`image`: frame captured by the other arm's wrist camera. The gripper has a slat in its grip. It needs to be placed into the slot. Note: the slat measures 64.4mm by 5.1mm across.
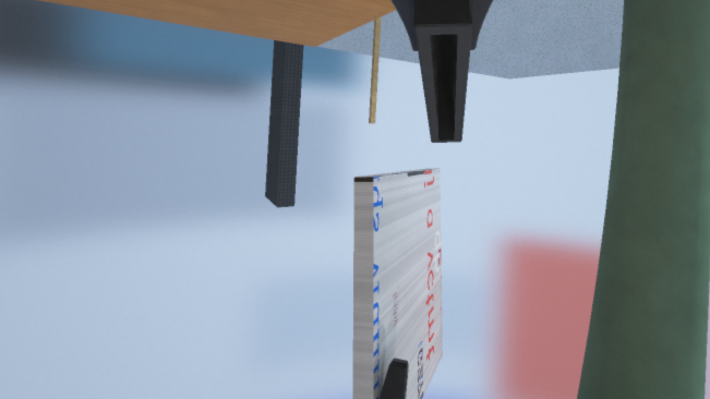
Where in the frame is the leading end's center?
(407, 171)

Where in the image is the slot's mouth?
(445, 102)

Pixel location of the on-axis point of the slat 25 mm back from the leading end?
(408, 250)

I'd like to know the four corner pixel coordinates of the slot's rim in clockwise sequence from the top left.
(429, 34), (457, 34), (454, 140), (438, 140)

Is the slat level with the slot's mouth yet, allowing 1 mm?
no

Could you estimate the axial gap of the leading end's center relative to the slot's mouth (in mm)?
13.7

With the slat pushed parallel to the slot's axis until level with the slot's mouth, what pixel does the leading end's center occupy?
(408, 131)

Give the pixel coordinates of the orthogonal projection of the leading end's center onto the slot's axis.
(446, 148)

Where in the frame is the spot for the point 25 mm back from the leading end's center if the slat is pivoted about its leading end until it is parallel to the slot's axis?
(406, 252)

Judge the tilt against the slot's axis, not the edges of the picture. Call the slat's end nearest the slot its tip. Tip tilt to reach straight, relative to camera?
16.6° away from the camera.

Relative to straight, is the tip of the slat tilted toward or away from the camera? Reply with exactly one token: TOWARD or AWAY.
TOWARD

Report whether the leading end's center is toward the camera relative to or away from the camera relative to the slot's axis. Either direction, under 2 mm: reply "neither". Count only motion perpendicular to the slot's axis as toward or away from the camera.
away

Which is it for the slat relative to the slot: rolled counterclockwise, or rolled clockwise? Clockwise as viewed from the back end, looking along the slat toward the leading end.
counterclockwise

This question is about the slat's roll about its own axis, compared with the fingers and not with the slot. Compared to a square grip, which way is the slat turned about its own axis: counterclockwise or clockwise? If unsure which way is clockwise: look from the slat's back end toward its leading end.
counterclockwise
